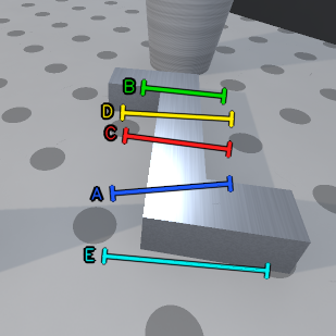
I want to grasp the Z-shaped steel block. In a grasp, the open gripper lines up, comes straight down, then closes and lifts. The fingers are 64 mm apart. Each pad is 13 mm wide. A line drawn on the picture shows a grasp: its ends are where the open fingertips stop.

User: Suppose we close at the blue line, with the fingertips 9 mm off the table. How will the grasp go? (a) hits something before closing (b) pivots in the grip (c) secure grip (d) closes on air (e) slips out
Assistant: b
